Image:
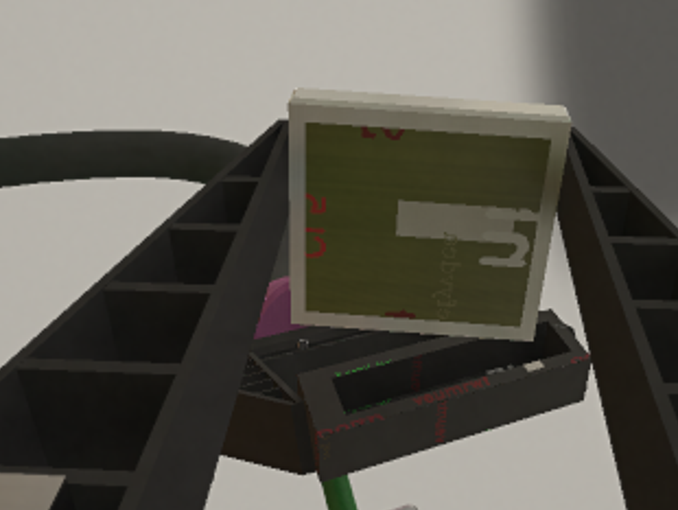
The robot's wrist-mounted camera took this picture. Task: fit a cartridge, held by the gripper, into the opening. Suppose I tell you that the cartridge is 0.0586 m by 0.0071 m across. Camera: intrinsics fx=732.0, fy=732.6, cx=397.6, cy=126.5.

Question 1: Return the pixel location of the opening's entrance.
(454, 364)
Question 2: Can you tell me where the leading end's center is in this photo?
(411, 325)
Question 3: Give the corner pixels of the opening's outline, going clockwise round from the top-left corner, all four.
(331, 378), (547, 320), (572, 351), (345, 415)
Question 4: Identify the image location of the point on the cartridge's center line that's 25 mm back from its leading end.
(418, 241)
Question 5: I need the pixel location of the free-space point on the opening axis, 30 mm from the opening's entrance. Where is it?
(462, 273)
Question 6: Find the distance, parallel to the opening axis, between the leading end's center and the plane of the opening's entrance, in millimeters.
17.5 mm
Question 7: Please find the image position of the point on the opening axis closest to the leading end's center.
(459, 312)
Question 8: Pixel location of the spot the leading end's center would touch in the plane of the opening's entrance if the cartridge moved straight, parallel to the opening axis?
(409, 377)
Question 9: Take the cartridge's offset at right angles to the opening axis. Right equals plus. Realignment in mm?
11.6 mm
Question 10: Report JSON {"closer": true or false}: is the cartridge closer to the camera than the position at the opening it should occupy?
{"closer": true}
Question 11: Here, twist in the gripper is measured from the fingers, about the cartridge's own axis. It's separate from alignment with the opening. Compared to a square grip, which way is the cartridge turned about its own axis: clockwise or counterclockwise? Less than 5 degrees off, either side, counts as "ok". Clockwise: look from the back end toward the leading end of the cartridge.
ok
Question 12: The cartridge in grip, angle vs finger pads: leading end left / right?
left
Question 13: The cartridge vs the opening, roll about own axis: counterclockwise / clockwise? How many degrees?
24 degrees clockwise
